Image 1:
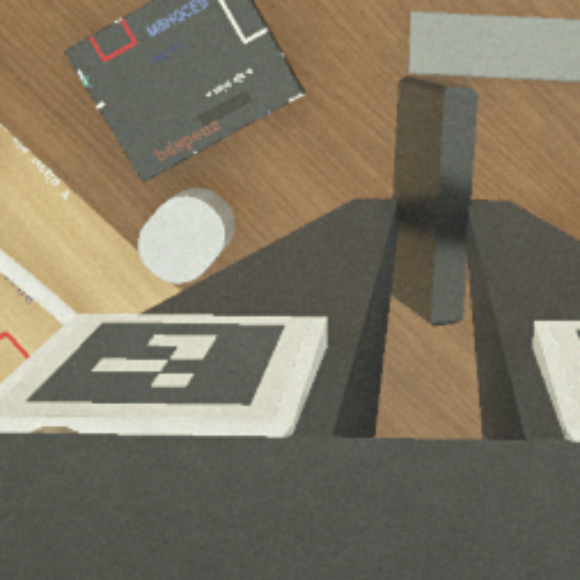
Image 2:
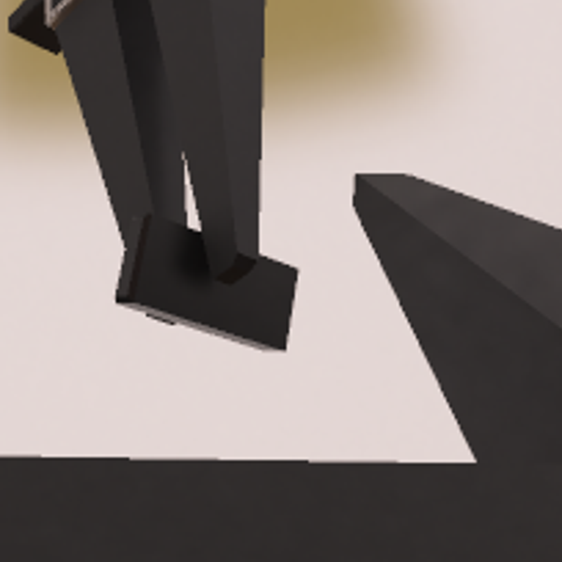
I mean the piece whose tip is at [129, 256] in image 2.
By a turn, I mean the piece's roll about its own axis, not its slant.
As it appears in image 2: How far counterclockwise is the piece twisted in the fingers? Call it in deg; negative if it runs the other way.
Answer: -27
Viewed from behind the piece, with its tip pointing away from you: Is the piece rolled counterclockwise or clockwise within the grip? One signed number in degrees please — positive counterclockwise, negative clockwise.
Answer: 27
